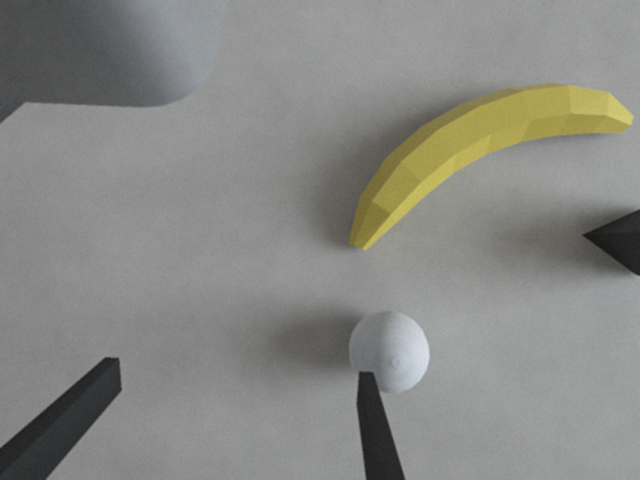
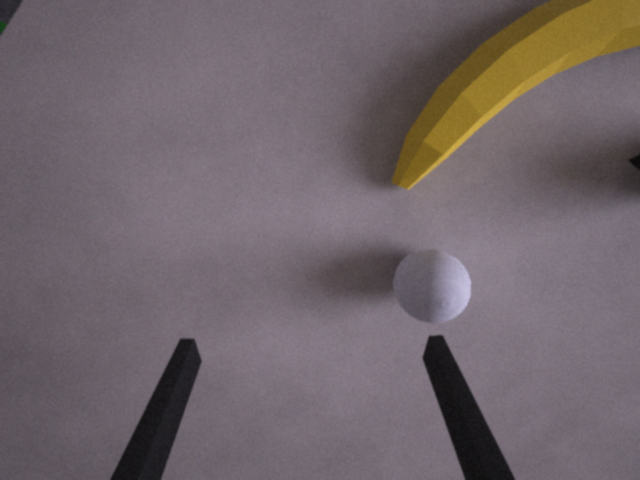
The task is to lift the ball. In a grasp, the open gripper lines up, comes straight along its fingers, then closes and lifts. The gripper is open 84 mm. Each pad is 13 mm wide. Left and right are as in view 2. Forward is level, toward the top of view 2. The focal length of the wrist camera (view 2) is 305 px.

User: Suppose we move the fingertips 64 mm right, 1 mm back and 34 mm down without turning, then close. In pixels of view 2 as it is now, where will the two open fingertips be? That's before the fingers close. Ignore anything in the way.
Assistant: [358, 304] and [530, 303]

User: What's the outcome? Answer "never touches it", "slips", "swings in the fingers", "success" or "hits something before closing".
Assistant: slips

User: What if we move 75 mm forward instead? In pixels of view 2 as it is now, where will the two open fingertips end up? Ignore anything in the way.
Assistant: [167, 135] and [451, 136]

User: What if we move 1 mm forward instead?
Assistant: [198, 347] and [425, 344]

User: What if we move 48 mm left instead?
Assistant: [66, 352] and [297, 349]

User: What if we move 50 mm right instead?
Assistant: [335, 348] and [557, 345]

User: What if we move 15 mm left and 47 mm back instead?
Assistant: [176, 446] and [379, 442]

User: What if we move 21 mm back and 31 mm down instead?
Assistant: [226, 344] and [398, 342]

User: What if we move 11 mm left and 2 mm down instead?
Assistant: [169, 347] and [394, 344]

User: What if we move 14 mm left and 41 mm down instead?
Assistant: [199, 296] and [368, 295]
